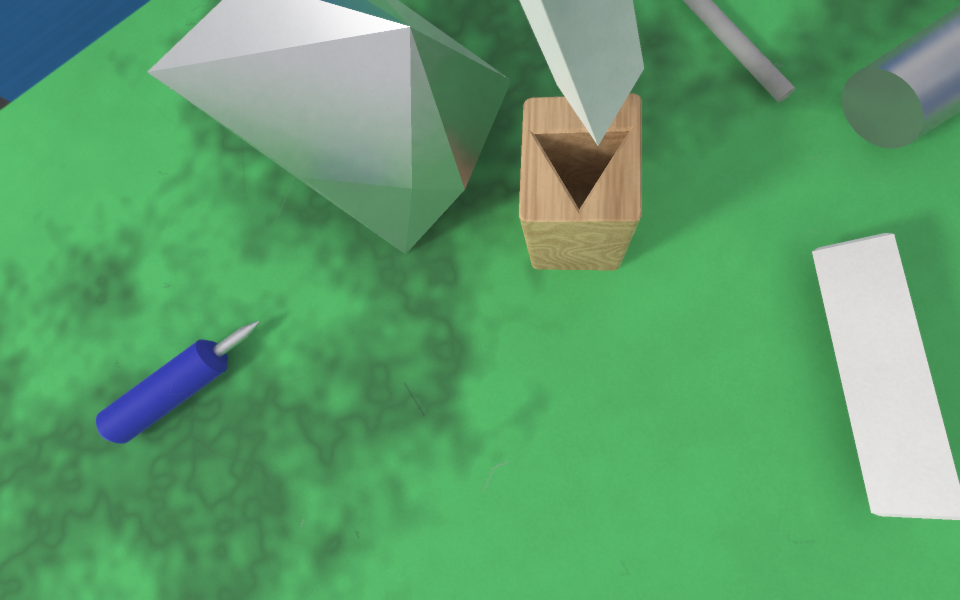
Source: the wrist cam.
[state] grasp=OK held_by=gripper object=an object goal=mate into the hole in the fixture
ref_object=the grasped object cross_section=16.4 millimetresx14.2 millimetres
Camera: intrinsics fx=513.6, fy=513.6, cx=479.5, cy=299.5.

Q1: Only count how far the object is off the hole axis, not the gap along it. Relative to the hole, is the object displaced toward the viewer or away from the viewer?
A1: Away from the viewer
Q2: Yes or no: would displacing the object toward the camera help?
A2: Yes
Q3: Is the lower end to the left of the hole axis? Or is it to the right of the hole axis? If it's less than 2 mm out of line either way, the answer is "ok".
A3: right
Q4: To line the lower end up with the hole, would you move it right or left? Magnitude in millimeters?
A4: left, 2.8 mm
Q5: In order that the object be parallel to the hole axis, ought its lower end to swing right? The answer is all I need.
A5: no
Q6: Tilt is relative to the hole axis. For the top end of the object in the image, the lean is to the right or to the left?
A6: left
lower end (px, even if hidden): [599, 102]
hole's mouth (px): [580, 156]
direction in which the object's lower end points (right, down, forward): [0.39, 0.19, 0.90]
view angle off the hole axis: 26 degrees
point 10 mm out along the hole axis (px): [581, 132]
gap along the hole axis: 11.0 mm
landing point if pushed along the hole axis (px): [596, 130]
